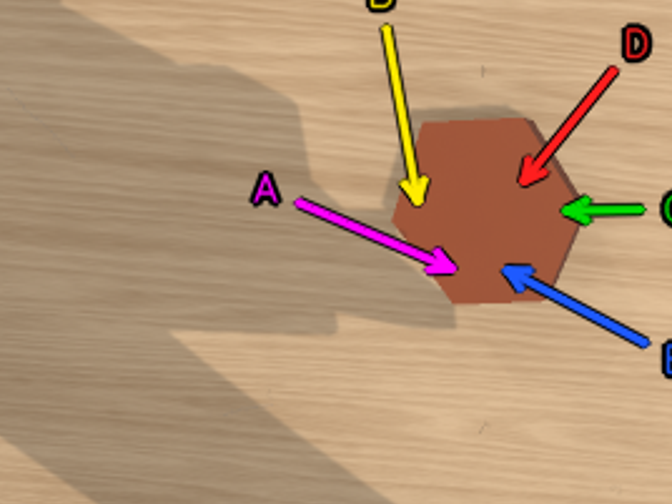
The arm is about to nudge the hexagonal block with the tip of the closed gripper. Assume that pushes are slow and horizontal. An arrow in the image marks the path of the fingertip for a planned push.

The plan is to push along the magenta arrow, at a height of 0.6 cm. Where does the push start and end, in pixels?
From [299, 203] to [451, 268]

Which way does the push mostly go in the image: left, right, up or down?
right

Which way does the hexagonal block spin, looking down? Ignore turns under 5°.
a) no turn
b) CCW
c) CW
b
